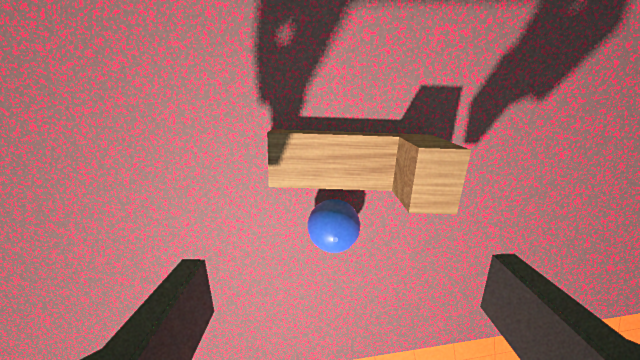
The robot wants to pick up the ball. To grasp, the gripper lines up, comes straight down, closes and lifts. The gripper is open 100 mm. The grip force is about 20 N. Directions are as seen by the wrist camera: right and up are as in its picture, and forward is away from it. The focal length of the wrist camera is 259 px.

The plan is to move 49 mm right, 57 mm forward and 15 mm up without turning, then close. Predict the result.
A finger hits the ball on the way in.

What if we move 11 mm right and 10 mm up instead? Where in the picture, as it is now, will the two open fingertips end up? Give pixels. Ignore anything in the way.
(240, 258) and (514, 254)

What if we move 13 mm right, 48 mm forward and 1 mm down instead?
(271, 251) and (453, 248)

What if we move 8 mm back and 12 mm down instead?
(199, 332) and (501, 327)

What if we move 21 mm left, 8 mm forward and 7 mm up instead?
(165, 260) and (419, 255)
